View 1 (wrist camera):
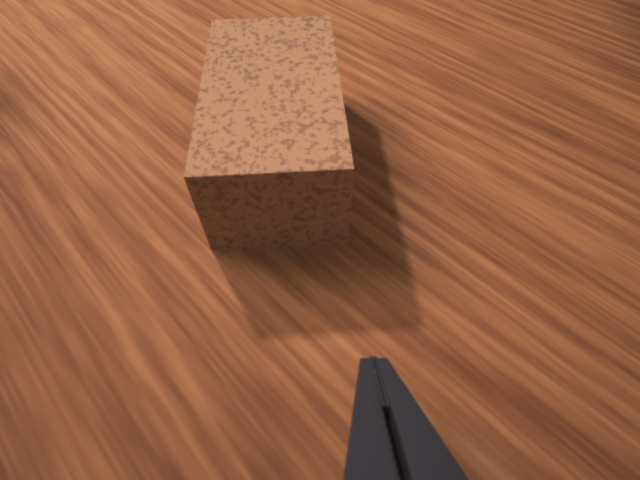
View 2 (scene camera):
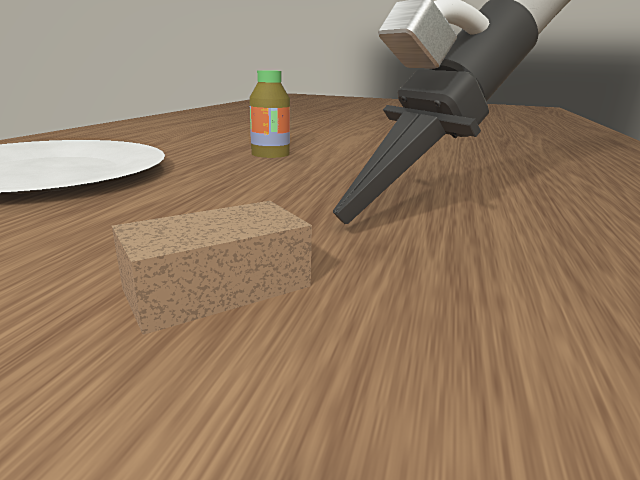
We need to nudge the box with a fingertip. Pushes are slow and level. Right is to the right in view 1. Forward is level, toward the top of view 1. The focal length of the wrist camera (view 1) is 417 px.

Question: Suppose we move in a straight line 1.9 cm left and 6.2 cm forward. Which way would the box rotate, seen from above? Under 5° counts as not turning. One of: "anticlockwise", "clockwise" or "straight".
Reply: straight
